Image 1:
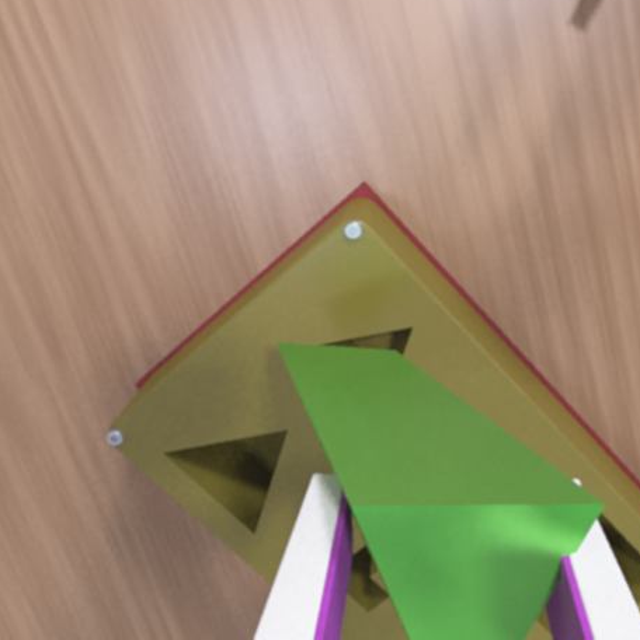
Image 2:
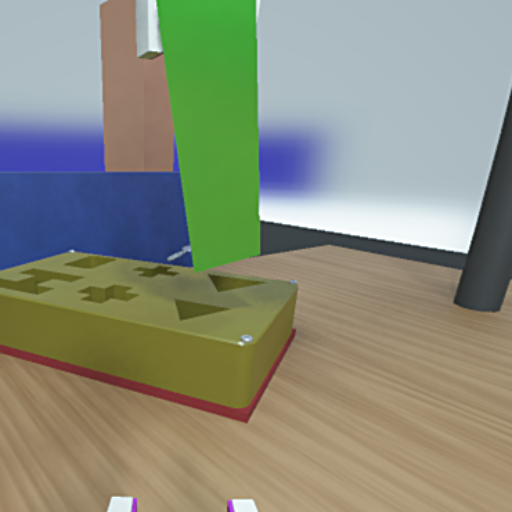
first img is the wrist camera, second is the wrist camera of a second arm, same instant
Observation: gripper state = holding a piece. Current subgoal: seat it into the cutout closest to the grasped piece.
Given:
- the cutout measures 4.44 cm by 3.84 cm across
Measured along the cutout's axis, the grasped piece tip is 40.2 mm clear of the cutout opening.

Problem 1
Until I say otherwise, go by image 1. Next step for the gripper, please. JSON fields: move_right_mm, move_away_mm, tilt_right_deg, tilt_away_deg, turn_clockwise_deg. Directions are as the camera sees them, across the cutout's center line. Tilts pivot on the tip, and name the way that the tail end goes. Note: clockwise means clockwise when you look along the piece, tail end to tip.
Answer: {"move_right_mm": 11.4, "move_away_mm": 12.0, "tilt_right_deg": -14, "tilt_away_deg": 17, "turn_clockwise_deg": -21}

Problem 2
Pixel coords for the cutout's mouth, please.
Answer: (366, 365)

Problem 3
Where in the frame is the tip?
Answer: (332, 381)

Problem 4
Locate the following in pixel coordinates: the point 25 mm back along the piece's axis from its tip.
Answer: (346, 400)

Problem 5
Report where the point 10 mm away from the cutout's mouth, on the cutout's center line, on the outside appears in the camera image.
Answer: (365, 376)

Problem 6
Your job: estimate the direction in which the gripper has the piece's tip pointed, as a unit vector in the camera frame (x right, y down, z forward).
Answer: [-0.30, 0.00, 0.95]

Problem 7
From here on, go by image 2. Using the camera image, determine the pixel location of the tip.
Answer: (220, 254)

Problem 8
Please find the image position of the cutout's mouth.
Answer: (195, 309)

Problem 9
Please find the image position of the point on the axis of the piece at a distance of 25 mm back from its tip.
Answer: (217, 217)

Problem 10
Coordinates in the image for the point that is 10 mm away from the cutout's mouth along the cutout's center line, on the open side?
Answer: (196, 295)

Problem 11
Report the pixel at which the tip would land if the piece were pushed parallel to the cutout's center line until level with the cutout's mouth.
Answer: (216, 314)

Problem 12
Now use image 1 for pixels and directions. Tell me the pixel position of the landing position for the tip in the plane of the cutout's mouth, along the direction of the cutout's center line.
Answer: (345, 333)

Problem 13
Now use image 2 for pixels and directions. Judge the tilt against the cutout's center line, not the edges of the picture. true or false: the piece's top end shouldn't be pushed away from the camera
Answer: false

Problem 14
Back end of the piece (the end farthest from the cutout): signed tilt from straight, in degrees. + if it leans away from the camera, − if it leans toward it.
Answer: -20°
